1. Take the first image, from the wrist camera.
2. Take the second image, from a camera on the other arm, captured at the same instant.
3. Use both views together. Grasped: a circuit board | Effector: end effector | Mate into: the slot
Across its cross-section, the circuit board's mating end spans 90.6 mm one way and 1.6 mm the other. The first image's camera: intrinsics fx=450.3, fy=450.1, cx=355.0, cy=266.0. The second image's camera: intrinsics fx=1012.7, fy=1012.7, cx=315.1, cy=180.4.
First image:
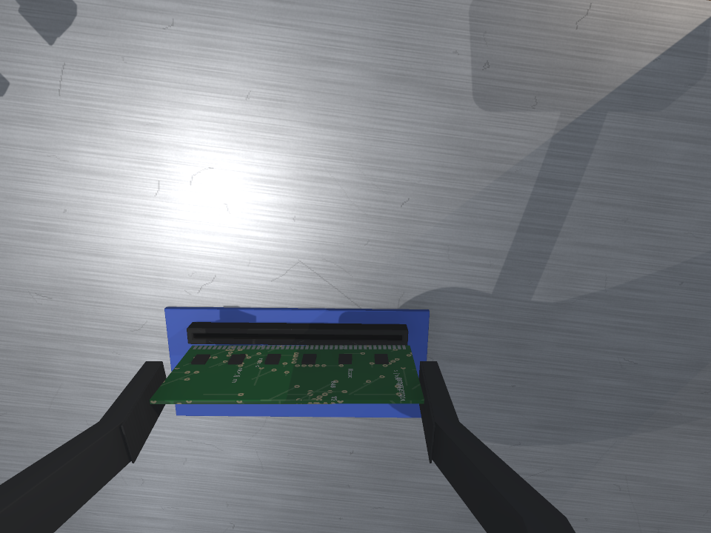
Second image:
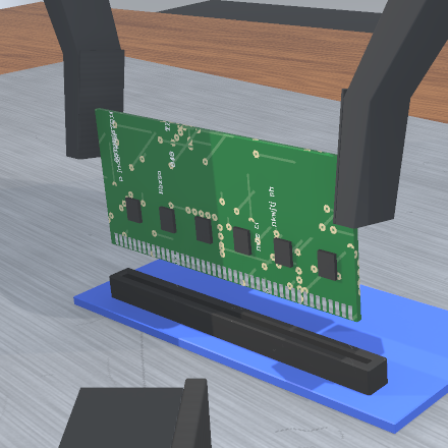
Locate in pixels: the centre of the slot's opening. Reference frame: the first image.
[297, 337]

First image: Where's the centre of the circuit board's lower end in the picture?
[301, 346]

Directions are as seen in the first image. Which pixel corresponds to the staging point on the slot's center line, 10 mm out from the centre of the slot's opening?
[294, 347]

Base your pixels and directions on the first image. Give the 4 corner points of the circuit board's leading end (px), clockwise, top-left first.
[197, 345], [404, 344], [404, 348], [198, 348]

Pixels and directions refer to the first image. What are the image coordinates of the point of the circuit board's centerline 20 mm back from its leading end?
[295, 370]

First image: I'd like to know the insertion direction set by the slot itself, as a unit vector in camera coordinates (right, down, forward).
[0.00, -0.27, 0.96]

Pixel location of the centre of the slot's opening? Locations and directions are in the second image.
[233, 312]

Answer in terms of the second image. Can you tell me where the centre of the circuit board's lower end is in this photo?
[223, 278]

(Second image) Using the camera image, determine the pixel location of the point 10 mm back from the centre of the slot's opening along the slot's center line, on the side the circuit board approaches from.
[230, 278]

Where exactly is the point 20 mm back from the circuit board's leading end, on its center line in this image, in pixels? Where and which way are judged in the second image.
[217, 208]

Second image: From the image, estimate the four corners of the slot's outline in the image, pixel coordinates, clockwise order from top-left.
[124, 275], [130, 272], [367, 356], [361, 360]

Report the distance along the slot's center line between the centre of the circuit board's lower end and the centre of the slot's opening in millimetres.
9 mm

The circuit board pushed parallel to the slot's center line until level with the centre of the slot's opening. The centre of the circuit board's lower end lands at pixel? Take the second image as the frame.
[226, 309]

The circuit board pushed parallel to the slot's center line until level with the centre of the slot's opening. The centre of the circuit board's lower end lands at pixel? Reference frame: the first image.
[303, 337]

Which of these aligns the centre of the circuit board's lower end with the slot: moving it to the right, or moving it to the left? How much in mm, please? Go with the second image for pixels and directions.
2 mm right

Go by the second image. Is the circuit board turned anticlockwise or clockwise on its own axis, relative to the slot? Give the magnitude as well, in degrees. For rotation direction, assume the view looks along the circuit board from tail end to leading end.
1° anticlockwise

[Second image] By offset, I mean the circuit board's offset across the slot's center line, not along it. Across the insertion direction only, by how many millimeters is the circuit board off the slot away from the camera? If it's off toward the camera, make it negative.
+2 mm

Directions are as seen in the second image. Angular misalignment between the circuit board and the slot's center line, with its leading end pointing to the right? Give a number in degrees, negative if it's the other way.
0

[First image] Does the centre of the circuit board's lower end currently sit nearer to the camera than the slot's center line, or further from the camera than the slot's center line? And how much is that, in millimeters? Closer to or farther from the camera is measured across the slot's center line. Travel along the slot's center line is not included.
1 mm nearer

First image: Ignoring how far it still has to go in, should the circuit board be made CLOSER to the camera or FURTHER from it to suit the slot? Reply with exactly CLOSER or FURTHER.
FURTHER
